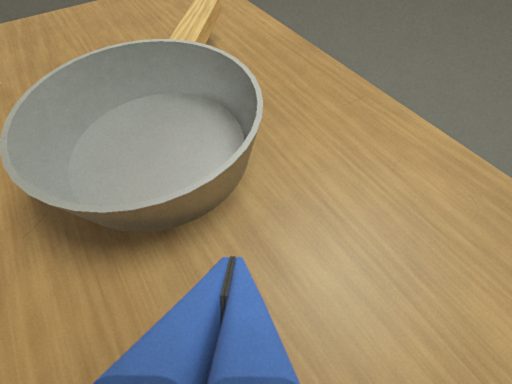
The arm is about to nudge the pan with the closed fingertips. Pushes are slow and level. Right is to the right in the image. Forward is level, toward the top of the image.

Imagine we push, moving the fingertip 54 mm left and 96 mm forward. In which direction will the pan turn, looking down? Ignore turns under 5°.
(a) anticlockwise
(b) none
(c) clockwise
b
